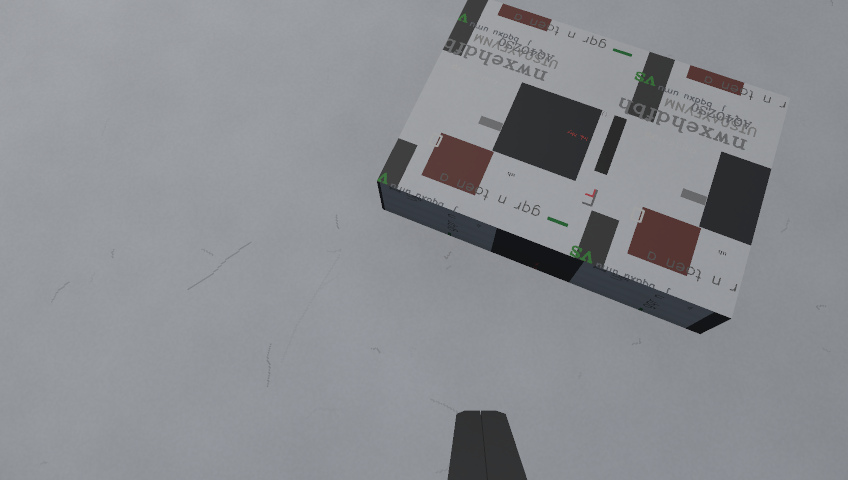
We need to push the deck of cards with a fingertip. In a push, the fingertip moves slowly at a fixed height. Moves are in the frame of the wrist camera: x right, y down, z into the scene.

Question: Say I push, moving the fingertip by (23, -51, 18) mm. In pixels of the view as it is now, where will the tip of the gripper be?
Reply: (564, 192)

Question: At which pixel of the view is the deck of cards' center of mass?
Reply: (579, 155)

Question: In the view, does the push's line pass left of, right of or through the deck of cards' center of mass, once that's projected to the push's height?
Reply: Through it

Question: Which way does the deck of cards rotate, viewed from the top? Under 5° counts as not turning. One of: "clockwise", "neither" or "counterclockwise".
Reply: neither

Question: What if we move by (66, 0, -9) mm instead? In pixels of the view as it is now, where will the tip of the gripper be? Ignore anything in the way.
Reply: (802, 432)

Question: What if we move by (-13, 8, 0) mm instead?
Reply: (421, 457)

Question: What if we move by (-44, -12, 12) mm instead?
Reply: (290, 353)

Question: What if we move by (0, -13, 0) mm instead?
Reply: (480, 362)
